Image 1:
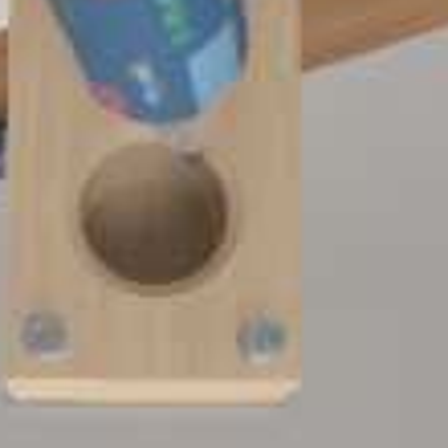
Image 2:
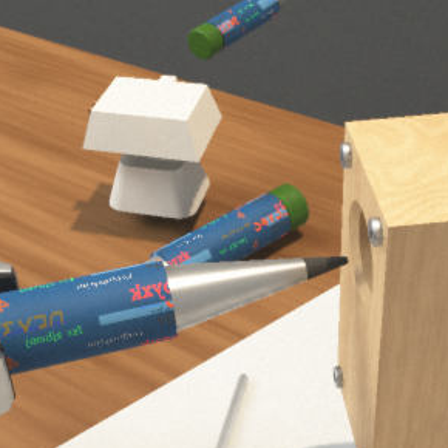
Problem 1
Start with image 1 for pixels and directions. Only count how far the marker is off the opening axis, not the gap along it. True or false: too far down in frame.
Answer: False
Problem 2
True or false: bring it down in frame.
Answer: True
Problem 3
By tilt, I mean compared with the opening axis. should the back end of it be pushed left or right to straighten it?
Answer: right
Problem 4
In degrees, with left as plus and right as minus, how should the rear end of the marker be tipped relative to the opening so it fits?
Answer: -9°
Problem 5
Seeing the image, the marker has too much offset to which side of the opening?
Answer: The right
